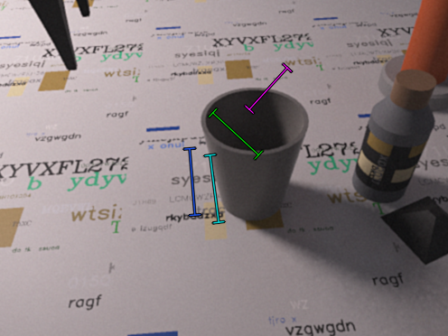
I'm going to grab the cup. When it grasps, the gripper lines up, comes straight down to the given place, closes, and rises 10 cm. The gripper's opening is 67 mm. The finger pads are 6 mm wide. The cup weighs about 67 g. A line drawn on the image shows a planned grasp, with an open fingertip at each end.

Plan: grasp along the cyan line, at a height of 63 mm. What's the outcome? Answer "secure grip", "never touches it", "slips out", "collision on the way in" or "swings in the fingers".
collision on the way in
